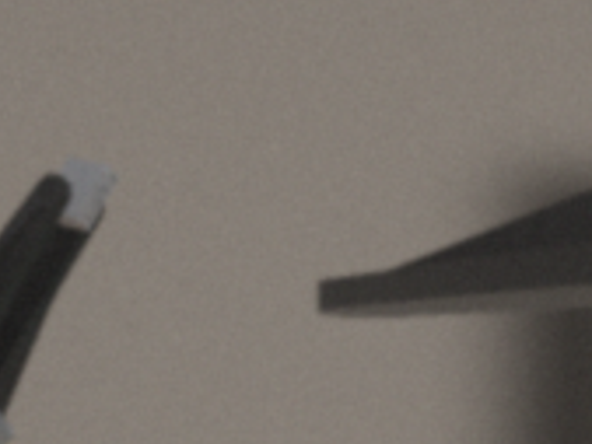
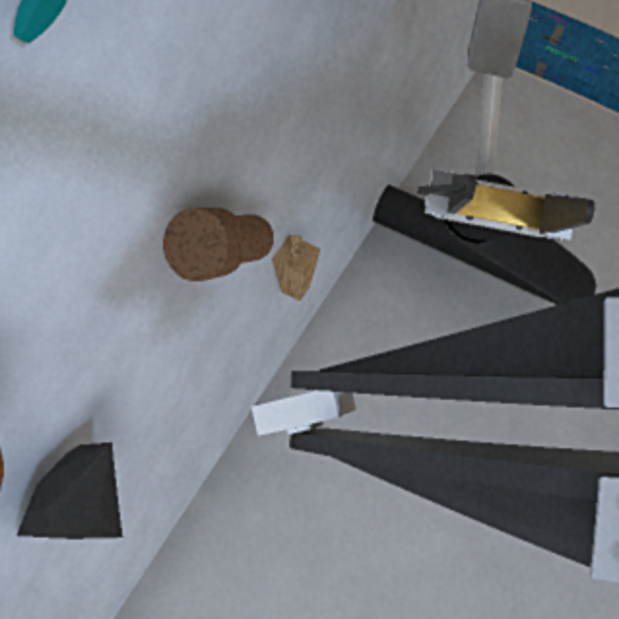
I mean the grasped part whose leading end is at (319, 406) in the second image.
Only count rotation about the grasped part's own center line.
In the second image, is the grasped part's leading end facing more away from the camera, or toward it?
Away
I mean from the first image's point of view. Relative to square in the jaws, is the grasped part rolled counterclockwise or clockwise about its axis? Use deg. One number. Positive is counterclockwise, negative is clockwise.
-15
